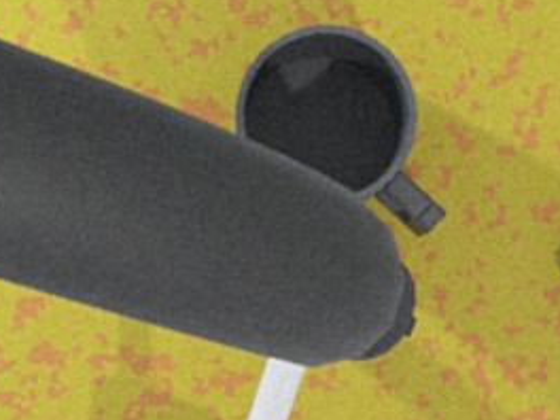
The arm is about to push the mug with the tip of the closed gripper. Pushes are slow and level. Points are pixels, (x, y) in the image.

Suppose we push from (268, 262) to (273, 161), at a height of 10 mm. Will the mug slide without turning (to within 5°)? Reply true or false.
false
